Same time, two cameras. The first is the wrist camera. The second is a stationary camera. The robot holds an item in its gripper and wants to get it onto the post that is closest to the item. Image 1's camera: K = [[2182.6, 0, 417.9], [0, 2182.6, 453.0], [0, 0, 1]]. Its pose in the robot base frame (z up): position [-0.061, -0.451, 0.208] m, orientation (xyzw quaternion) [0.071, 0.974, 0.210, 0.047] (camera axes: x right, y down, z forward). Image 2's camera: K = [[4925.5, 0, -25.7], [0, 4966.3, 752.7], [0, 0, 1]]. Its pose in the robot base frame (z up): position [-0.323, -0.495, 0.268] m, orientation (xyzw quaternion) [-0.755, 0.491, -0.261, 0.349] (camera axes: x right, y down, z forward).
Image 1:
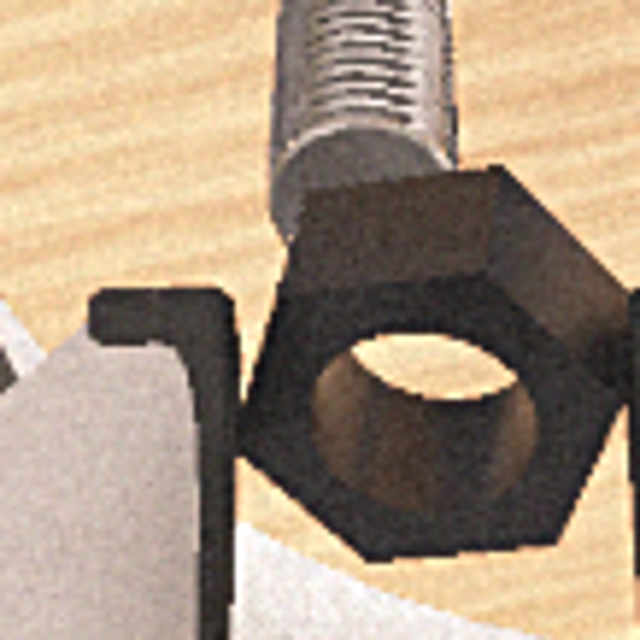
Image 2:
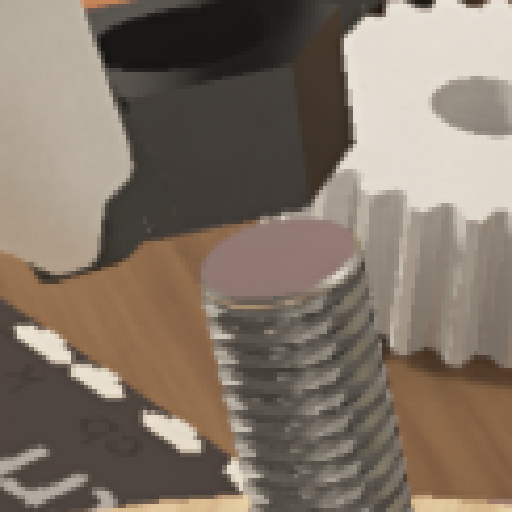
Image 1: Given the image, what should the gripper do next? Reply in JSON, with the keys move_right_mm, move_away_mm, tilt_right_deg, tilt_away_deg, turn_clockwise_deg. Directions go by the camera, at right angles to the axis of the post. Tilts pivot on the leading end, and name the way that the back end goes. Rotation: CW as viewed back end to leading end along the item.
{"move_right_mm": -4.6, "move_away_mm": -1.9, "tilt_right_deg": 8, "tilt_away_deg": 0, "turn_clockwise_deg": 0}

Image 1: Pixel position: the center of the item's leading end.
[443, 313]

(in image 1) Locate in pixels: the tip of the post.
[363, 204]

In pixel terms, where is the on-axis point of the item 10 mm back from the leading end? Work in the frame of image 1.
[423, 424]

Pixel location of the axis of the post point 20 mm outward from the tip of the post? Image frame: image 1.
[362, 414]

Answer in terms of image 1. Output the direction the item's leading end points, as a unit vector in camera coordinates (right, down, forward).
[0.12, -0.65, 0.75]

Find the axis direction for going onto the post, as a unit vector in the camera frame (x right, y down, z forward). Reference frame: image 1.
[-0.02, -0.65, 0.76]

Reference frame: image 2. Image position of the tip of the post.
[278, 257]

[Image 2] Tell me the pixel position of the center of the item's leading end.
[199, 180]

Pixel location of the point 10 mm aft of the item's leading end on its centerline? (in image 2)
[179, 40]

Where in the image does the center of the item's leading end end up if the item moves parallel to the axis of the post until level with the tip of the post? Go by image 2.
[223, 289]

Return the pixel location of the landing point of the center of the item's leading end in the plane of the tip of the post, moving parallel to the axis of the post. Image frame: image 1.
[439, 229]
